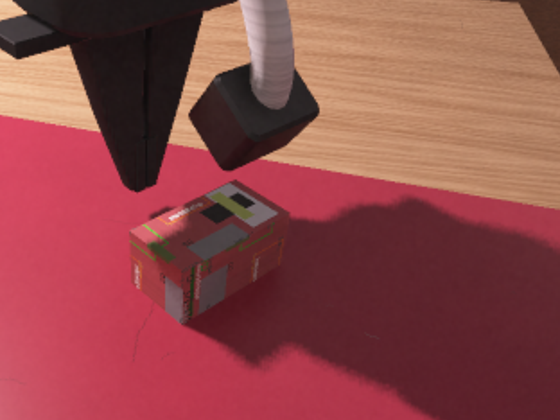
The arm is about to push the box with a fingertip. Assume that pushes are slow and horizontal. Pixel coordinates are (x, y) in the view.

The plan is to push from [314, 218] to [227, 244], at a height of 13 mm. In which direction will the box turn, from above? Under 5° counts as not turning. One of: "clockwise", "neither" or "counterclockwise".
neither
